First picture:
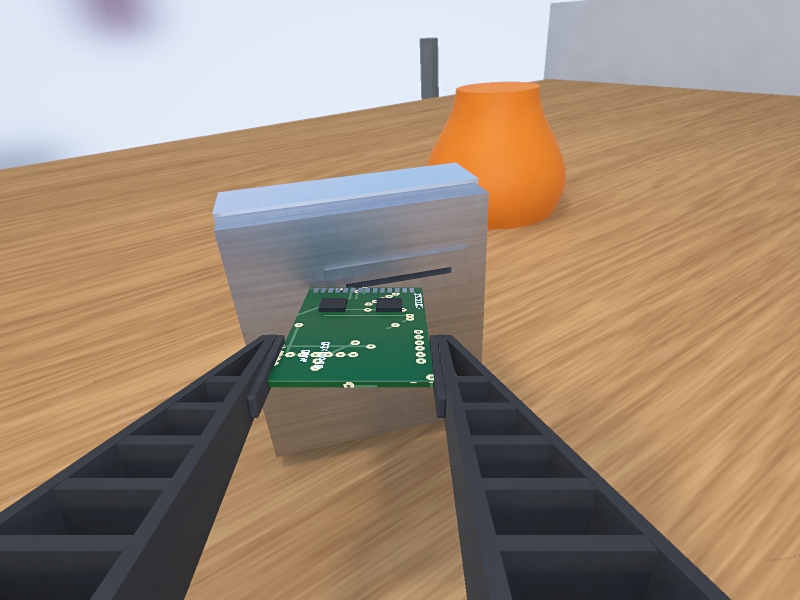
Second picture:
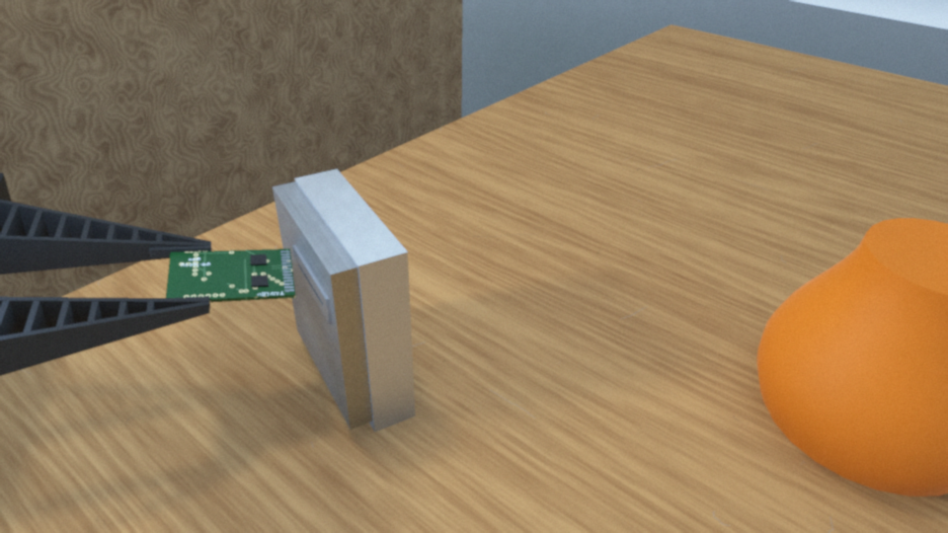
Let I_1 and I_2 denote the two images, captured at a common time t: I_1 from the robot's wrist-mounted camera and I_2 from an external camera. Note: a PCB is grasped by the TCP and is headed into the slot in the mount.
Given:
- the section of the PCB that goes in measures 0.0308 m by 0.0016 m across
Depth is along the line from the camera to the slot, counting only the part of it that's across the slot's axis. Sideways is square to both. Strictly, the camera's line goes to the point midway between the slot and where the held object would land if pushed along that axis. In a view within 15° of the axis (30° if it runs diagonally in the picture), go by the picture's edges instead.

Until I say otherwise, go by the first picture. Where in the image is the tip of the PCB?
(366, 290)

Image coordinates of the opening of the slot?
(399, 278)

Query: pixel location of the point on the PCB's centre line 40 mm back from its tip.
(354, 364)

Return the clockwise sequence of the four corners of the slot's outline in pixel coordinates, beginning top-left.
(345, 284), (451, 266), (451, 272), (346, 290)

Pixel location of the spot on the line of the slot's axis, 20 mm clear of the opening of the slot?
(418, 313)

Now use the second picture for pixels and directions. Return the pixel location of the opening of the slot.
(310, 283)

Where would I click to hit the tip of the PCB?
(292, 272)

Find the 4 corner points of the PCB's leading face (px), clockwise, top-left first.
(290, 248), (295, 294), (295, 297), (290, 251)

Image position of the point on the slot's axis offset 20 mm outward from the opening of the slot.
(260, 298)

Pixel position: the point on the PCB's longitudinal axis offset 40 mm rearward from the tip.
(187, 276)

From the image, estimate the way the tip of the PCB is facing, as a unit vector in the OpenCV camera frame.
[0.95, -0.04, 0.31]

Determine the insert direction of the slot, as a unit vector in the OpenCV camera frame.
[0.87, -0.27, 0.41]

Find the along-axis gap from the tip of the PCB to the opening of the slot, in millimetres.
4 mm

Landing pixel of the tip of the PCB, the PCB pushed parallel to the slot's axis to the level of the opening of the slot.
(301, 269)

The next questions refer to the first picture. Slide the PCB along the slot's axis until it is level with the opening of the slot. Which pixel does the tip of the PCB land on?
(363, 283)

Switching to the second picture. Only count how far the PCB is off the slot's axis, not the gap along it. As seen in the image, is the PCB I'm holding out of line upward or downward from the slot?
upward

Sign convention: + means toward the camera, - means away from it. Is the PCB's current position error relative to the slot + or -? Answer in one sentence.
The error is -.

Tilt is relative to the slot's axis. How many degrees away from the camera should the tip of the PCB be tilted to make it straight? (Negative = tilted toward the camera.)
6°

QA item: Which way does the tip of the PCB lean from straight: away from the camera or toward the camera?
The tip leans 6° toward the camera.

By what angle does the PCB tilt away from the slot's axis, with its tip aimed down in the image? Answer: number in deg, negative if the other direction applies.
14

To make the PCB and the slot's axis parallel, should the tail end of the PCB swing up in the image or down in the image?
Down

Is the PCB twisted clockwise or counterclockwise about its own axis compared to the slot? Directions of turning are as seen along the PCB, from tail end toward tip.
Clockwise

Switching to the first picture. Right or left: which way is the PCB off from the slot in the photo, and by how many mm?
Left, 10 mm

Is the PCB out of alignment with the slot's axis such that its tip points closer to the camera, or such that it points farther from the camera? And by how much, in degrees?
Farther, 11°

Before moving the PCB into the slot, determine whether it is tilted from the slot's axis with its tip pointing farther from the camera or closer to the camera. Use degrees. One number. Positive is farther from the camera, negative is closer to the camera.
11
